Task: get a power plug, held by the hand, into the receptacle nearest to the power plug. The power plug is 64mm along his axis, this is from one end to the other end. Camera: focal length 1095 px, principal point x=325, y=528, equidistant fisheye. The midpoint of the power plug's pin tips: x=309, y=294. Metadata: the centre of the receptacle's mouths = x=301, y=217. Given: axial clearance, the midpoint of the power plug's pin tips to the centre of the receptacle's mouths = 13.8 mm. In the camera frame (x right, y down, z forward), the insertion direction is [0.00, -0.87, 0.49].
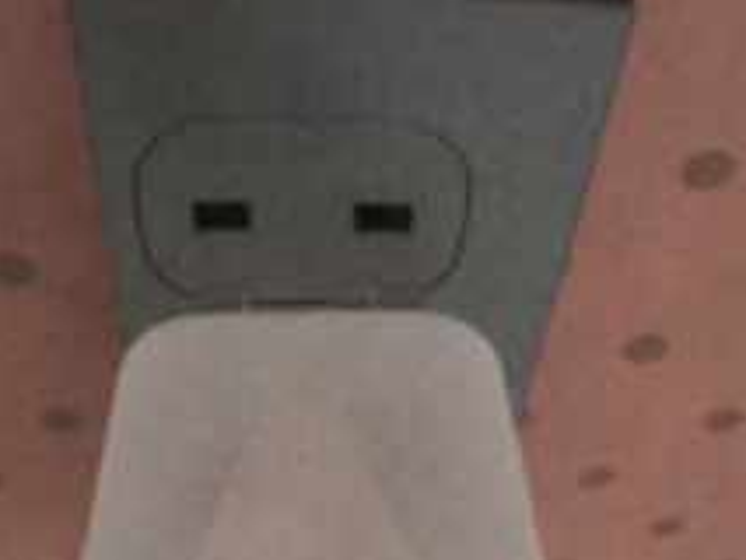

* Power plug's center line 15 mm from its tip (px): x=310, y=364
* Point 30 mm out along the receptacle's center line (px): x=299, y=394
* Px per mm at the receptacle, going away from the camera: 5.2
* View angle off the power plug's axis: 33°
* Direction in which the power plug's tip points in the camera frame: [-0.02, -0.71, 0.70]
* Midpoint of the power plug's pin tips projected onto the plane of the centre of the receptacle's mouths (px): x=310, y=218
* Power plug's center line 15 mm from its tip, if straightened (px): x=309, y=387
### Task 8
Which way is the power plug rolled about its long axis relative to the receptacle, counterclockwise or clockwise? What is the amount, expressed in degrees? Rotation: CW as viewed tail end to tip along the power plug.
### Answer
Counterclockwise, 2°
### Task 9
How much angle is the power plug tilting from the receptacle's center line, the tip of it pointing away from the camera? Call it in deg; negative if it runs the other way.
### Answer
15
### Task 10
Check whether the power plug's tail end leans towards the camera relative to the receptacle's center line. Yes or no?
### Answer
Yes
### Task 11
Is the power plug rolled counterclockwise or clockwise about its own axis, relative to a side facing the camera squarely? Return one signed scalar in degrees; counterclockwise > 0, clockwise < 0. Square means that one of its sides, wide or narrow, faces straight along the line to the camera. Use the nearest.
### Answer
0
